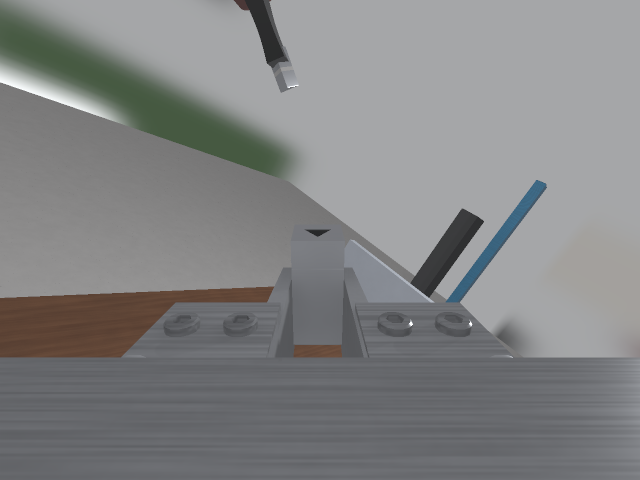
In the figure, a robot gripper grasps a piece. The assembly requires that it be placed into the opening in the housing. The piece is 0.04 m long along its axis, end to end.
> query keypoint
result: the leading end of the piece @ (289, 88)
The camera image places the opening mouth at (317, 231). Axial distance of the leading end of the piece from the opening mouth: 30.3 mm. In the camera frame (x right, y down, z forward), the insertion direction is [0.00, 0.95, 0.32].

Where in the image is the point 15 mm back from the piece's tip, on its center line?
(262, 14)

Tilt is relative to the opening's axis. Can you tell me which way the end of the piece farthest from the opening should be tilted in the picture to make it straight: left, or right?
Right

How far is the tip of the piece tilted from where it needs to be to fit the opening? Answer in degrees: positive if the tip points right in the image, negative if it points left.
+20°

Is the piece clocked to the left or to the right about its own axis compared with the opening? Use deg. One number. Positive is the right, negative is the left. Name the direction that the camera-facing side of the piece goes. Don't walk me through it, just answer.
-3

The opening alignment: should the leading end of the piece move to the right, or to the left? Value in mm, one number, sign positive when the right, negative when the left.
6

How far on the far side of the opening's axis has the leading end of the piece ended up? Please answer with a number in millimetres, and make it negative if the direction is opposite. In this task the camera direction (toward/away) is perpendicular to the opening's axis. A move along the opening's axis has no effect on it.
10

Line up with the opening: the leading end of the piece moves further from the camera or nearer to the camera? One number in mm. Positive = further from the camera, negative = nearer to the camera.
-10

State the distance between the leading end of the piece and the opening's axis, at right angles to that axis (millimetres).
12 mm
